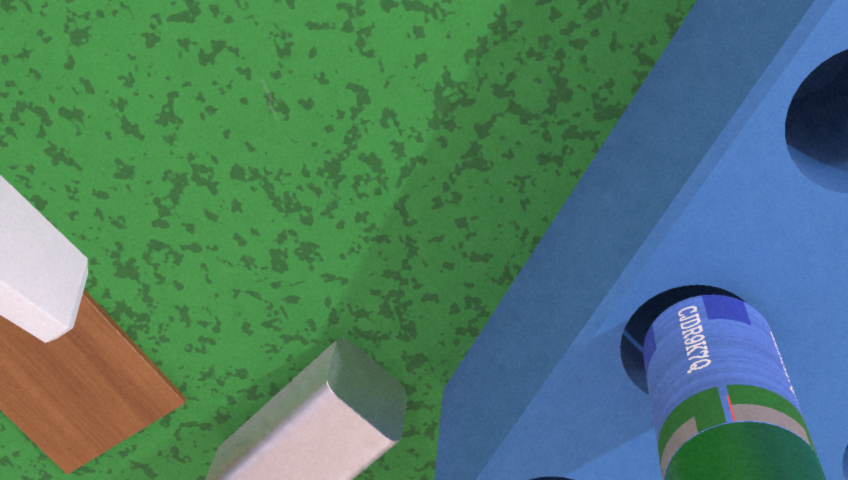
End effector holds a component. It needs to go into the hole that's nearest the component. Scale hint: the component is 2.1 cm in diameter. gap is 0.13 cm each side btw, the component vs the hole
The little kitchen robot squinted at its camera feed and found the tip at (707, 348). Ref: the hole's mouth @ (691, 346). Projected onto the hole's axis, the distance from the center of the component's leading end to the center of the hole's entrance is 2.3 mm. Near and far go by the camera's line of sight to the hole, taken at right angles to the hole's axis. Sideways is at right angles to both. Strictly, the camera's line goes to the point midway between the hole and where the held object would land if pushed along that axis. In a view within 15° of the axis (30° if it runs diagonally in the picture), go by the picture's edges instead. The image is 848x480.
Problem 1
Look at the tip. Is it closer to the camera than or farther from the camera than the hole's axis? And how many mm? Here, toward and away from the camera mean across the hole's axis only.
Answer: closer, 0.3 mm
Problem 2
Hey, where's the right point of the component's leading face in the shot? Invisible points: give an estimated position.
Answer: (771, 332)
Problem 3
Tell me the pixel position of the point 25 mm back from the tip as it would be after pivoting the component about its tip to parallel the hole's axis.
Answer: (738, 441)
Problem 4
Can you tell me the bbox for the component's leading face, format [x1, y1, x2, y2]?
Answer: [643, 293, 773, 400]
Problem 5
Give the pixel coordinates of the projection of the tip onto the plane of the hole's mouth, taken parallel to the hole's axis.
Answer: (705, 341)
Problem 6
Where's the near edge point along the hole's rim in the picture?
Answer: (672, 288)
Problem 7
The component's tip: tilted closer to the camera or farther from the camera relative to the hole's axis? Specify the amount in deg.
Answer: 0°
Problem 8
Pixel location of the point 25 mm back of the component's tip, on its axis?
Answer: (732, 444)
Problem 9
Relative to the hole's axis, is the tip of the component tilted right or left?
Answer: right
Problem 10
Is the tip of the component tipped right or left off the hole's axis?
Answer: right
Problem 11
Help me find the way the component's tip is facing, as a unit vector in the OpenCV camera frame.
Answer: [0.10, -0.45, 0.88]
